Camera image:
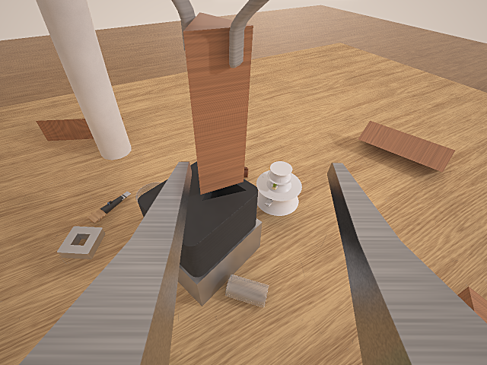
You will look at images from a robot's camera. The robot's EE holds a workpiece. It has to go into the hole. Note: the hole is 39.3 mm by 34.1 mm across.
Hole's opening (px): x=221, y=186
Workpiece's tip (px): x=217, y=179
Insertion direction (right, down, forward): [-0.01, 0.74, 0.67]
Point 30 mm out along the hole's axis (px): x=219, y=160
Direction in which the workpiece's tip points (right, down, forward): [-0.04, 0.71, 0.70]
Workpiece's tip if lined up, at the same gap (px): x=220, y=179
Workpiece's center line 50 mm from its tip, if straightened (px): x=214, y=129
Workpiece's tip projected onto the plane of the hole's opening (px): x=218, y=186

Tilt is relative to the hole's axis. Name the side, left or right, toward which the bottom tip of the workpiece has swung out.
left

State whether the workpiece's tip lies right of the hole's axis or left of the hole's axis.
Left

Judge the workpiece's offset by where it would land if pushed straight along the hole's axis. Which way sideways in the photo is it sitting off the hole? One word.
left

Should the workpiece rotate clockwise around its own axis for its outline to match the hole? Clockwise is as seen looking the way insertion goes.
Yes

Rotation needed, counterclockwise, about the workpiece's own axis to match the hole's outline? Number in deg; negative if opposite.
-6

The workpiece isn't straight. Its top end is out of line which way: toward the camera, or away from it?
toward

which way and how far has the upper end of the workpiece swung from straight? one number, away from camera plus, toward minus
-3°
